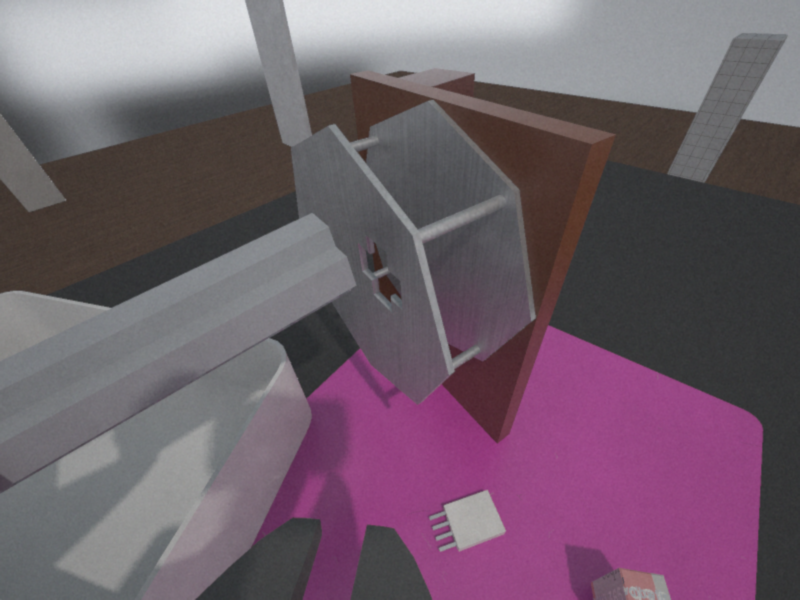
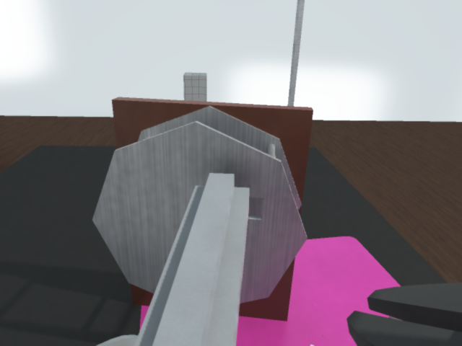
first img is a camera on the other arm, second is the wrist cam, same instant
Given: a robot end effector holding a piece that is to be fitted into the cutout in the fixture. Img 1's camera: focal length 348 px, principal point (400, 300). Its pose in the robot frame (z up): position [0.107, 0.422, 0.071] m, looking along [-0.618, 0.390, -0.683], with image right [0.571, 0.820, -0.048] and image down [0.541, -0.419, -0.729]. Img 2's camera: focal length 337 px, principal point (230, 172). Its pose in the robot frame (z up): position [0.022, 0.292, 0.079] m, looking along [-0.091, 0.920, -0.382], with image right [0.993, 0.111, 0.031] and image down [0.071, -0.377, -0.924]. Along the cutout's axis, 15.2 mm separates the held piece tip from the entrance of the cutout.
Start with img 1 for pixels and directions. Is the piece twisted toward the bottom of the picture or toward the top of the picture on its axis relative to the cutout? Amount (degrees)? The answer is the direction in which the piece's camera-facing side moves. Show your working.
Across its leading end, its midline runs from (320, 219) to (343, 282)
Matched to the cutout, that would run from (320, 220) to (342, 281)
So it's rolled about 2° toward the top of the picture
=> 2° up
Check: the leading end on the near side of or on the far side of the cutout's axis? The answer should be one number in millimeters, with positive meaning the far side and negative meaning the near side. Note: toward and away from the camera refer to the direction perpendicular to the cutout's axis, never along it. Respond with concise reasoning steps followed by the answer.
Img 1: leading end at (332, 253), cutout at (379, 275)
Img 2: leading end at (222, 196), cutout at (236, 207)
Let g be the gap along the axis, d the offset away from img 1's camera, and s the offset downward in img 1
s ≈ -15.4 mm
In img 1 it looks 12.6 mm out along the axis: 0.93 g + 0.37 d + 0.02 s = 12.6
In img 2 it looks -9.0 mm across the axis (right is positive): -0.68 d + 0.73 s = -9.0
Solving: g = 15.2 mm, d = -3.3 mm
=> -3.3
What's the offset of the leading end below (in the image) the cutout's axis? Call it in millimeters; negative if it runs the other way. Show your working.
Leading end at (332, 253), cutout at (379, 275)
Gap along the axis ≈ 15.2 mm
Pushed straight in, it lands at (366, 239)
Its miss has a component of 38.3 px toward the top of the picture
Scale that way ≈ 2.49 px/mm
Offset = 38.3 / 2.49 = 15.4 mm
=> -15.4
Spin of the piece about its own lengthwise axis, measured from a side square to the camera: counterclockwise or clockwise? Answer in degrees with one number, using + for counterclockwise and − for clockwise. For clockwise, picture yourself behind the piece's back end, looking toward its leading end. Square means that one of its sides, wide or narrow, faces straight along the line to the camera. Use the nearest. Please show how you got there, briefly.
Across its leading end, its midline runs from (320, 219) to (343, 282)
Square to the camera, that would run from (312, 217) to (351, 287)
So it's rolled about 35° clockwise
=> -35
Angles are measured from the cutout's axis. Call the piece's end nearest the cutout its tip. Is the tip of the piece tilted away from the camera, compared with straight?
No
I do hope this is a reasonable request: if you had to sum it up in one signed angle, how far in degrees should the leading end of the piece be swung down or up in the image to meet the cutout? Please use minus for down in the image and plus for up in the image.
-5°
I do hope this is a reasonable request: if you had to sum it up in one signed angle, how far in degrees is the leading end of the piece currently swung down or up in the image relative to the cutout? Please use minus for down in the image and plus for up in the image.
+5°
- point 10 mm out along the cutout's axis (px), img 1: (358, 285)
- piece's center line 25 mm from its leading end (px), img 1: (272, 285)
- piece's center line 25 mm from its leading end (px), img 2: (216, 223)
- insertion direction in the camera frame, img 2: [0.11, -0.38, 0.92]
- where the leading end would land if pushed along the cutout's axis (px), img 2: (225, 185)
